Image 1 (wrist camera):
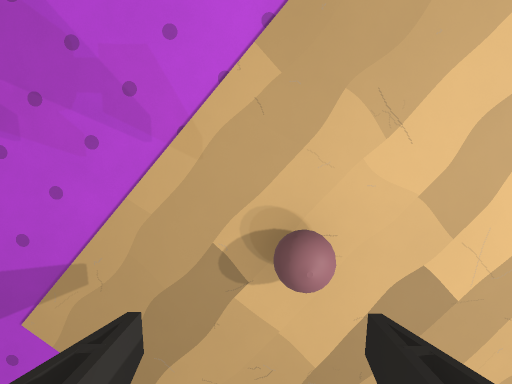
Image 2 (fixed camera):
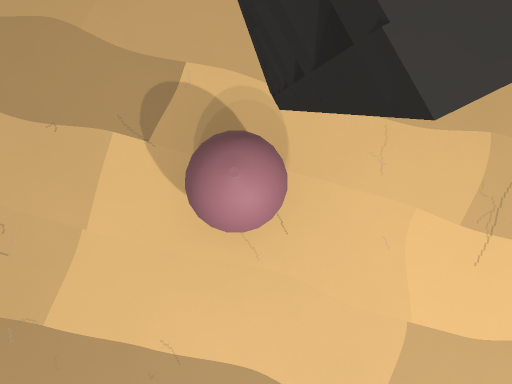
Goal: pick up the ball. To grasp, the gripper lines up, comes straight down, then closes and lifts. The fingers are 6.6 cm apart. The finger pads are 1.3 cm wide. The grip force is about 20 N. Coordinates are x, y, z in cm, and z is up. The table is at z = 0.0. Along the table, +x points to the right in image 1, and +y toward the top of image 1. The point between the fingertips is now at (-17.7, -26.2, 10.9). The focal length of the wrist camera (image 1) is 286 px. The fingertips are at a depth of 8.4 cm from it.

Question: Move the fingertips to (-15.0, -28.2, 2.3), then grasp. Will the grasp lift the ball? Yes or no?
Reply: Yes
